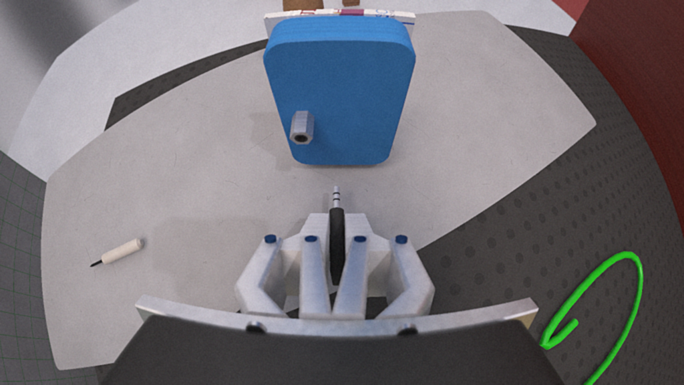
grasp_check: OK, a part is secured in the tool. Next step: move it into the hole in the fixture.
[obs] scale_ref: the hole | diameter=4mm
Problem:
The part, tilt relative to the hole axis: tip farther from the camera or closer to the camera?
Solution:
Farther
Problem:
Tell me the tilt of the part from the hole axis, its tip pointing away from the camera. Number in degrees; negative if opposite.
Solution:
9
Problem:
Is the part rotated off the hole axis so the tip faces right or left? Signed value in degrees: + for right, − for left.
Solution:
-1
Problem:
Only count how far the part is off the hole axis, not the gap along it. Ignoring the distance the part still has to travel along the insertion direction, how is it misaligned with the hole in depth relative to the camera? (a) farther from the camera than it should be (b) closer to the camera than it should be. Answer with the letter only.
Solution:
a
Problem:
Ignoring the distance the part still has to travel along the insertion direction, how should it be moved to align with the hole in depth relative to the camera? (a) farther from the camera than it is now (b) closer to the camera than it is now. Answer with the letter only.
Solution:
b
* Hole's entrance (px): (301, 138)
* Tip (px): (336, 187)
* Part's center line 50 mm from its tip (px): (337, 282)
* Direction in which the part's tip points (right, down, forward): [-0.03, -0.84, 0.54]
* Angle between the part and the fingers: 41°
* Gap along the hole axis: 7.4 mm
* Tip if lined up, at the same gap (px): (299, 153)
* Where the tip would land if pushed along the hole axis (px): (336, 174)
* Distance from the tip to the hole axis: 36.9 mm
